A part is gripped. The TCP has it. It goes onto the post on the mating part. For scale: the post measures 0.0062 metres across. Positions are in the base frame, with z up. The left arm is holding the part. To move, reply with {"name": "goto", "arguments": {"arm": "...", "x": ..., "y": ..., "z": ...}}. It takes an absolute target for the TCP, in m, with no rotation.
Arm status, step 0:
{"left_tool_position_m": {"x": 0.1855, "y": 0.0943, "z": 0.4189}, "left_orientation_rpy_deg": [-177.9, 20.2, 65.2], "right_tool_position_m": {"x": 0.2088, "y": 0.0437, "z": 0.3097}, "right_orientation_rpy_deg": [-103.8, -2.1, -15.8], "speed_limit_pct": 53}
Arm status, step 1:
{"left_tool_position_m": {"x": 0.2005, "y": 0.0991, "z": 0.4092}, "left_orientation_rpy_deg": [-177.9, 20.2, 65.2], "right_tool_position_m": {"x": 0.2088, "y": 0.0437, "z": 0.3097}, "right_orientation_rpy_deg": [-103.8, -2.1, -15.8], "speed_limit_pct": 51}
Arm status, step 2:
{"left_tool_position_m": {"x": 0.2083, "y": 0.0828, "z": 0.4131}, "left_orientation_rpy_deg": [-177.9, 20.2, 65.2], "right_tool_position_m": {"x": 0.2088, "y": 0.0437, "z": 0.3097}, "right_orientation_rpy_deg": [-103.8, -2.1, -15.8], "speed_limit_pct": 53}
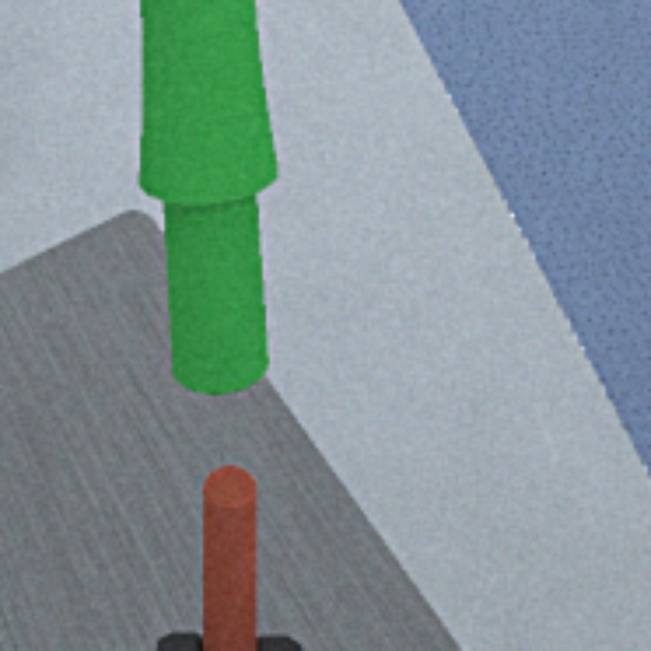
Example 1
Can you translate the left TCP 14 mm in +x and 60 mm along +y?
{"name": "goto", "arguments": {"arm": "left", "x": 0.2223, "y": 0.1428, "z": 0.4131}}

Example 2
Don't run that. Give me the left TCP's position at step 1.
{"x": 0.2005, "y": 0.0991, "z": 0.4092}
